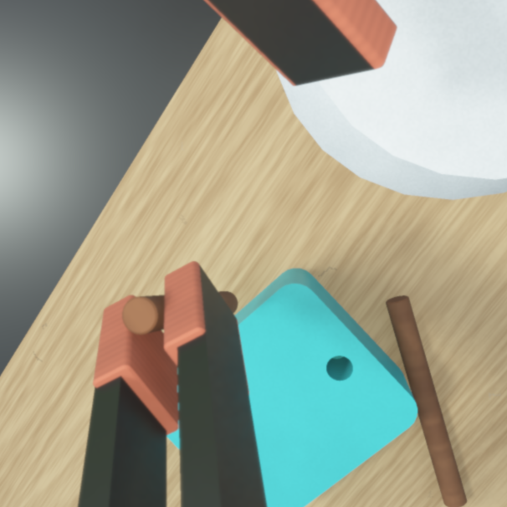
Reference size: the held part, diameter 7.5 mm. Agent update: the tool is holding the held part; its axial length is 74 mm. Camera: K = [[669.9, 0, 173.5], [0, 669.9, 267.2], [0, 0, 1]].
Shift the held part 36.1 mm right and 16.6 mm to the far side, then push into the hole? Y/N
No. Tilt the held part's tail end 8 degrees right and 10 degrees to the far side, pivoting on its tip. Then make that move, and guide it straight in.
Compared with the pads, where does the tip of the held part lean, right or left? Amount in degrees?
Right, 1 degree
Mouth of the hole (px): [339, 368]
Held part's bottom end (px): [226, 303]
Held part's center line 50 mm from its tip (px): [175, 310]
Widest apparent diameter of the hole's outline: 27 px
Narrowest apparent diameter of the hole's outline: 25 px
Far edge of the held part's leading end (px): [224, 315]
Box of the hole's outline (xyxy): [326, 355, 353, 380]
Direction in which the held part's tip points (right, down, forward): [0.31, 0.02, 0.95]
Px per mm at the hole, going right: 3.4
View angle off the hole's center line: 18 degrees
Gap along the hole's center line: 4.8 mm
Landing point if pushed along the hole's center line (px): [227, 299]
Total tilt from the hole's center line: 13 degrees
